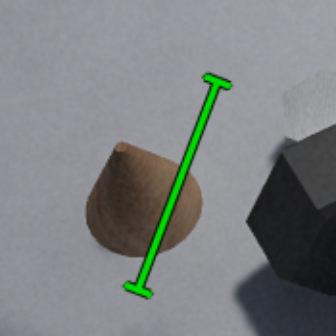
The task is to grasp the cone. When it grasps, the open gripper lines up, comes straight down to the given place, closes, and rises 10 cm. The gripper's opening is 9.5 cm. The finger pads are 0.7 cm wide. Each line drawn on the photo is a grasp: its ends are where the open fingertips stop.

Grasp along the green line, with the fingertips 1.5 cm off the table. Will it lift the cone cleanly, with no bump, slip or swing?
No.
